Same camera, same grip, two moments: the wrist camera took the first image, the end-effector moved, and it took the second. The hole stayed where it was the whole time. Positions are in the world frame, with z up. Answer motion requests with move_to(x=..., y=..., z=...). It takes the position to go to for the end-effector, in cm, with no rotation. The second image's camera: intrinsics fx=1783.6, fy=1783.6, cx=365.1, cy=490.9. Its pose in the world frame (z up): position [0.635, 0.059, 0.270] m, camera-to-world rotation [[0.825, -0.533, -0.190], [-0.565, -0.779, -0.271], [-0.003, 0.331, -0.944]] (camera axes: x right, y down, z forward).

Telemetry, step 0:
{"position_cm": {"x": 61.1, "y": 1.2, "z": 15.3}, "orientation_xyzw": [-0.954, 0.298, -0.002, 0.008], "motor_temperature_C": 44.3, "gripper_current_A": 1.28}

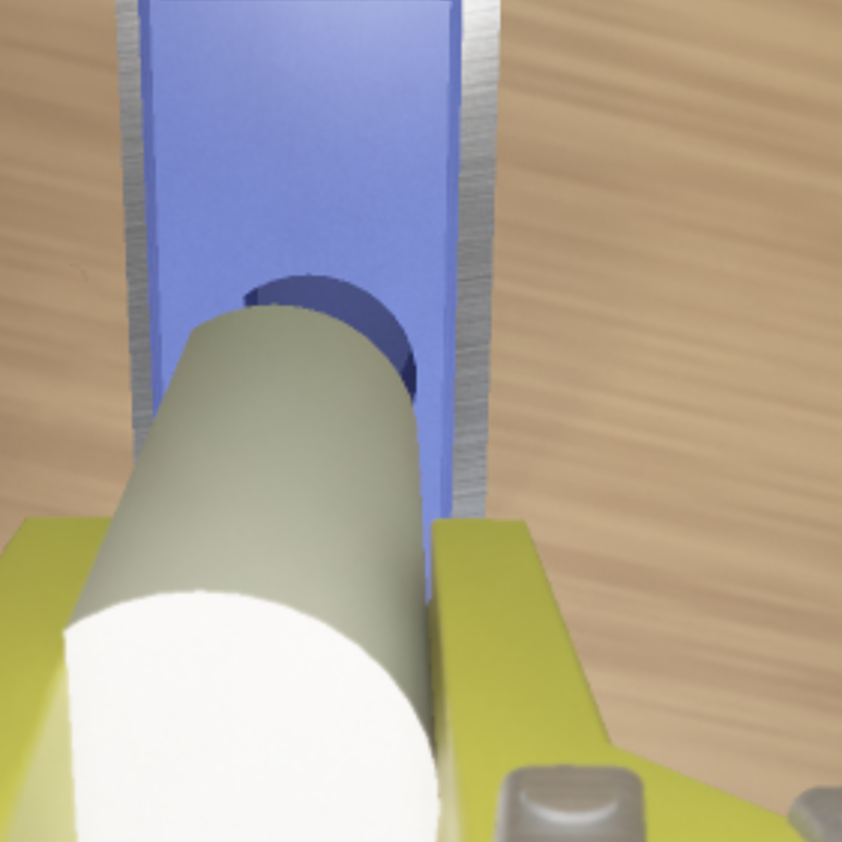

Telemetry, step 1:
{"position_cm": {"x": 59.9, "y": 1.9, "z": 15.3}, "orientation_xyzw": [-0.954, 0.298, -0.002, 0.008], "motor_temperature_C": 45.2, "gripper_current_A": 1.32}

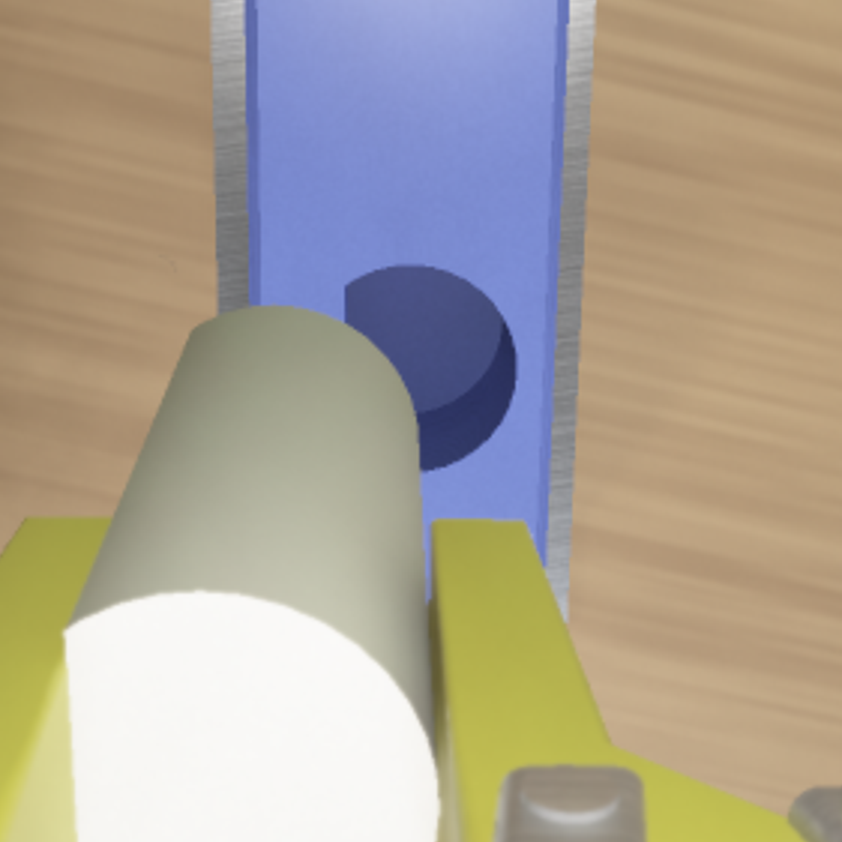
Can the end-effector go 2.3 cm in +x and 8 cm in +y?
move_to(x=62.2, y=9.9, z=15.3)
